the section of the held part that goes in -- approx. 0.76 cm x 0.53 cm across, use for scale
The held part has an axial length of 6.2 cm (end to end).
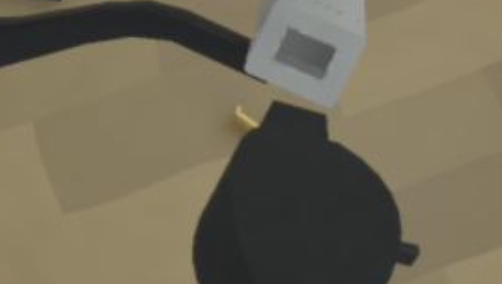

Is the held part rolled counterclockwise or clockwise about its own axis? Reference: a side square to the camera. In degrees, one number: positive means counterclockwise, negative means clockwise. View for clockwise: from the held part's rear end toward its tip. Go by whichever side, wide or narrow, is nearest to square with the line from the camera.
-24.1
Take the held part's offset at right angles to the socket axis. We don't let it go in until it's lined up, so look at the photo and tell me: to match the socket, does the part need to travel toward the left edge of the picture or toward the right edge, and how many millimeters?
Toward the right edge, 0.7 mm
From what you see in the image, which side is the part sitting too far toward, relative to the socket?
The left
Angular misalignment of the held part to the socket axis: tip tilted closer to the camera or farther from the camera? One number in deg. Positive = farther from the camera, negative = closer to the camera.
-19.6
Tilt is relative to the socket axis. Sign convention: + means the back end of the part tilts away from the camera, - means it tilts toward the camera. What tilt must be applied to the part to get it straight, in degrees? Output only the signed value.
-19.6
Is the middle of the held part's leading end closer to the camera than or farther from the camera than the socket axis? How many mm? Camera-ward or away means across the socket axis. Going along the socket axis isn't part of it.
2.0 mm farther
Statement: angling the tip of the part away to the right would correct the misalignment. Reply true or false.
true
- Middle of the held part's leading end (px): (292, 120)
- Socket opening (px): (305, 55)
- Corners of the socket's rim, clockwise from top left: (288, 28), (337, 49), (321, 81), (272, 60)
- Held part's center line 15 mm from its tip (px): (295, 205)
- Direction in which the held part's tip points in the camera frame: [-0.10, -0.61, 0.78]
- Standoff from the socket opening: 19.6 mm
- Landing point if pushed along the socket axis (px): (298, 67)
